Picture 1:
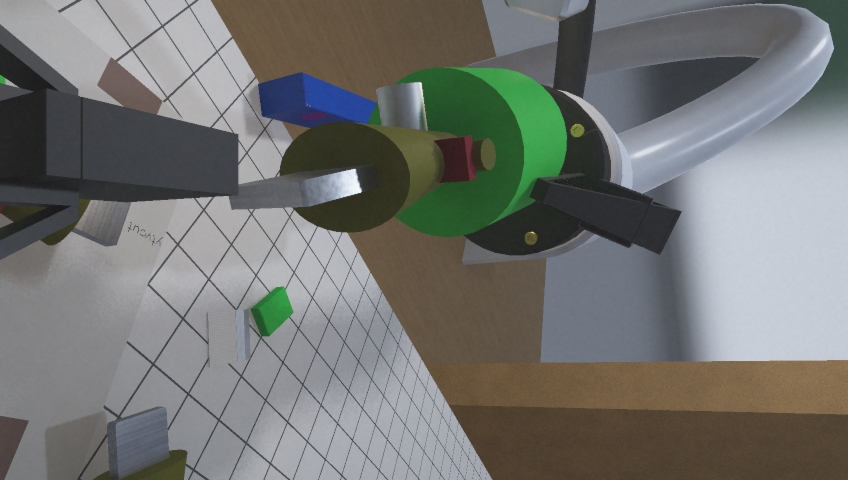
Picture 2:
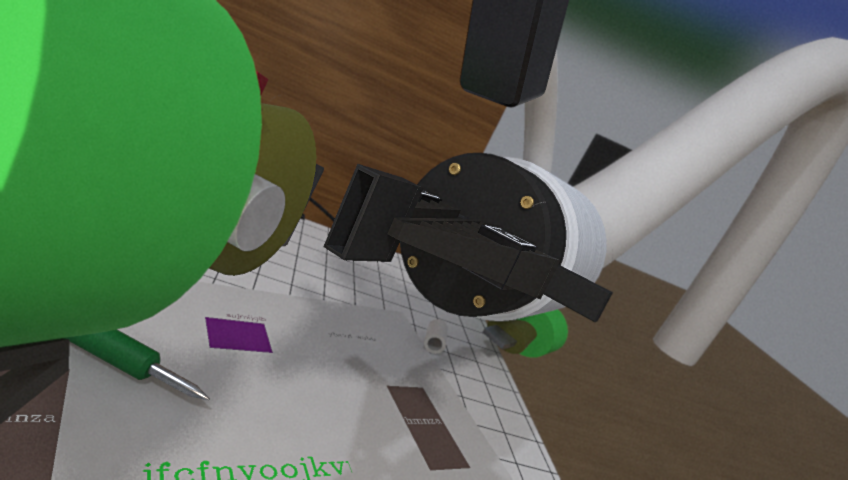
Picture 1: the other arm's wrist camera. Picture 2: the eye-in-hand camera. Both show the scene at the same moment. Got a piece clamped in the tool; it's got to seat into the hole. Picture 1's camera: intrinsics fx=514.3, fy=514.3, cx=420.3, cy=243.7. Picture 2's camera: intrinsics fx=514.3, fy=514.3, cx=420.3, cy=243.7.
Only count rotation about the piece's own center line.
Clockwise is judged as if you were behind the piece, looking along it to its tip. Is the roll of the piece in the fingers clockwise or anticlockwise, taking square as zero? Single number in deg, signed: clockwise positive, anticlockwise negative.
25.6
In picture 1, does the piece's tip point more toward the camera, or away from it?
Toward
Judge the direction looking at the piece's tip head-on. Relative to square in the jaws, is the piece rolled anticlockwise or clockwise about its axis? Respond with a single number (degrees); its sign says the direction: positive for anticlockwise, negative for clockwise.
25.6
